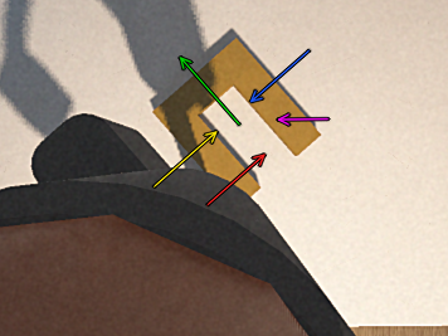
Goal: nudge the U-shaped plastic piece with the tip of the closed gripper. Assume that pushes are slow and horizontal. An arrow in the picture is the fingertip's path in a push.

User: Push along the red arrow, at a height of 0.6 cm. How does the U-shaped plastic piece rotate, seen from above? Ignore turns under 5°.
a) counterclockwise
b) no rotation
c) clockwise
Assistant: a
